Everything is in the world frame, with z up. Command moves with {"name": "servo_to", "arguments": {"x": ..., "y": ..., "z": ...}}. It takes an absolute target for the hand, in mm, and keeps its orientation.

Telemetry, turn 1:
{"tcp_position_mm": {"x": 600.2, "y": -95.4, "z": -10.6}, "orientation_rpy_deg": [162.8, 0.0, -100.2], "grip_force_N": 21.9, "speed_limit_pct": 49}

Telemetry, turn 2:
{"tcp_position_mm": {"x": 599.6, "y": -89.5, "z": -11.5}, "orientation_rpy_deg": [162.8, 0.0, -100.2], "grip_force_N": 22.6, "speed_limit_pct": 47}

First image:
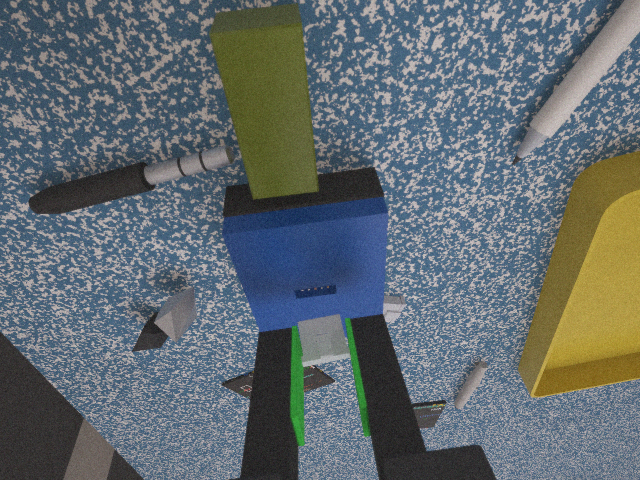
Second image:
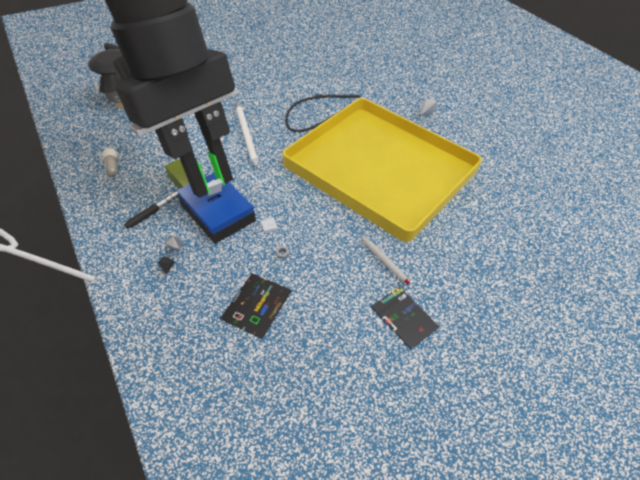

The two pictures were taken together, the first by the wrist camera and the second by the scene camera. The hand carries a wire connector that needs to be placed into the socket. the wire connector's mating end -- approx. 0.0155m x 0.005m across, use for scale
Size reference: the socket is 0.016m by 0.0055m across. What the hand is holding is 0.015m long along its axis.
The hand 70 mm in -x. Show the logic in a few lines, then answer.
Now at {"x": 599.6, "y": -89.5, "z": -11.5}
Move by {"x": -70.0, "y": 0.0, "z": 0.0}
x: 599.6 - 70.0 = 529.6
y: -89.5 + 0.0 = -89.5
z: -11.5 + 0.0 = -11.5
So: {"name": "servo_to", "arguments": {"x": 529.6, "y": -89.5, "z": -11.5}}
